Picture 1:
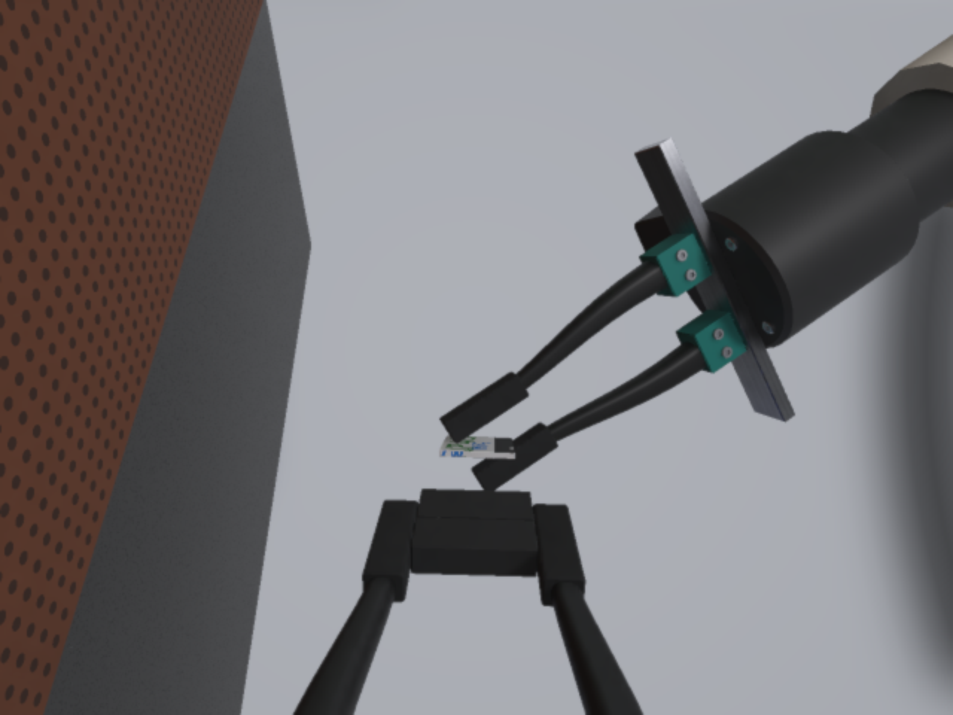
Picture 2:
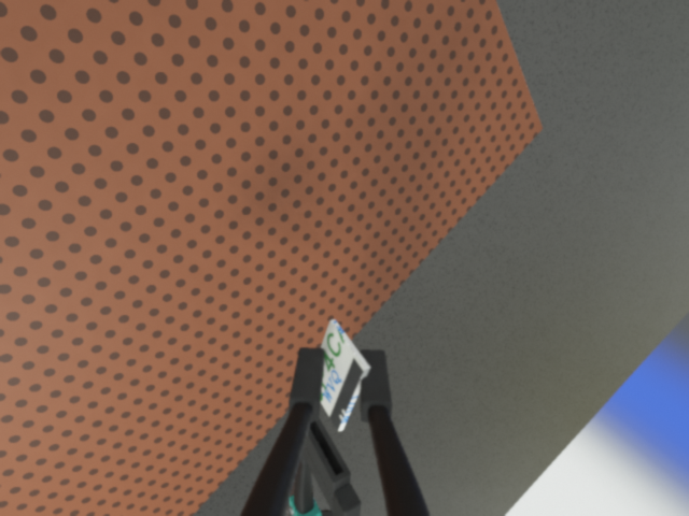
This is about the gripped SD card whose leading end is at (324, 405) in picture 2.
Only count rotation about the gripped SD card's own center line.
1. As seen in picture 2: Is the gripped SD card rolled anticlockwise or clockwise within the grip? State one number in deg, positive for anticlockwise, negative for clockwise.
31.7
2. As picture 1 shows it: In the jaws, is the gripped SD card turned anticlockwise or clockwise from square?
clockwise
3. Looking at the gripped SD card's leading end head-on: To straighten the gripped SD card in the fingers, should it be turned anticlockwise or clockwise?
anticlockwise
